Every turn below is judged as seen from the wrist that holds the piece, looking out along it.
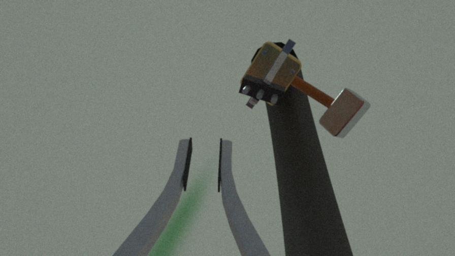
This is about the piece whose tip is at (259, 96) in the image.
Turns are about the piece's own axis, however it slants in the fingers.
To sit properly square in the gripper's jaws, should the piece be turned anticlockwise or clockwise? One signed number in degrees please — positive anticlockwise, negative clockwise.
16
